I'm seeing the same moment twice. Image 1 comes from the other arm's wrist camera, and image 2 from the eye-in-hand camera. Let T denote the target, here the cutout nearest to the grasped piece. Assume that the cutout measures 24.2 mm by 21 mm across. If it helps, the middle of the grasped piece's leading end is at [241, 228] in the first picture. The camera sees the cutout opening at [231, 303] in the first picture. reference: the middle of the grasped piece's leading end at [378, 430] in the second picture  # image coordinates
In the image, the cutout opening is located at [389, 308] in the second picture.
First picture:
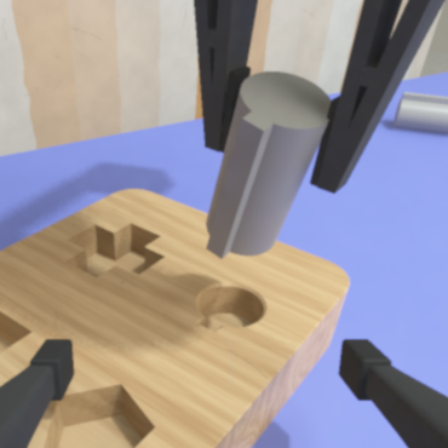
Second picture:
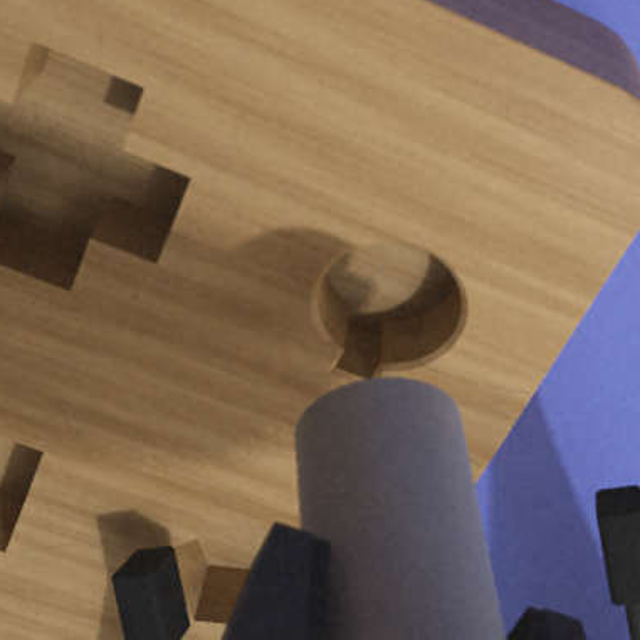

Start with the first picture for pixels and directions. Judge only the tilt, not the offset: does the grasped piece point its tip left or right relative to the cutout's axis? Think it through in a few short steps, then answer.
Tip at [241, 228]
30 mm back along its center line: [273, 137]
If it were straight, that would be at [256, 118]
The difference has a component of 19.0 px right
At about 4.28 px/mm, that's 19.0 / 4.28 = 4.4 mm
Its rear end leans asin(4.4 / 30) = 8° that way, so its tip points left
Answer: left
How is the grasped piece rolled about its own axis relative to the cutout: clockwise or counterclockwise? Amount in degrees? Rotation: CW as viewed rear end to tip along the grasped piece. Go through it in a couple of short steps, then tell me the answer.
Across its tip, its midline runs from [213, 209] to [271, 247]
Matched to the cutout, that would run from [213, 209] to [271, 247]
So it's rolled about 0°
Answer: 0°
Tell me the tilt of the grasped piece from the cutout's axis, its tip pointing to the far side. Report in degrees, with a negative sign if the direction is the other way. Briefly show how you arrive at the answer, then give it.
If it were straight, the grasped piece would be seen about 60° from end-on
It's seen about 46° from end-on
Its rear end leans 60 - 46 = 14° to the near side, so its tip points to the far side
Answer: 14
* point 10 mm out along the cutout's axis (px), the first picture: [234, 278]
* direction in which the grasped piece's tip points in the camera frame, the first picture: [-0.13, 0.54, 0.83]
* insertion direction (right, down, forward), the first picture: [-0.03, 0.75, 0.66]
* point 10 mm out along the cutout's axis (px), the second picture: [385, 348]
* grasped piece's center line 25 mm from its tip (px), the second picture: [404, 622]
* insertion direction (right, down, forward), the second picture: [0.02, -0.48, 0.88]
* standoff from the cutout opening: 27.4 mm
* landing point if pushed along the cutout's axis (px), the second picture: [389, 307]
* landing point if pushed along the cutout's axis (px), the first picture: [231, 303]
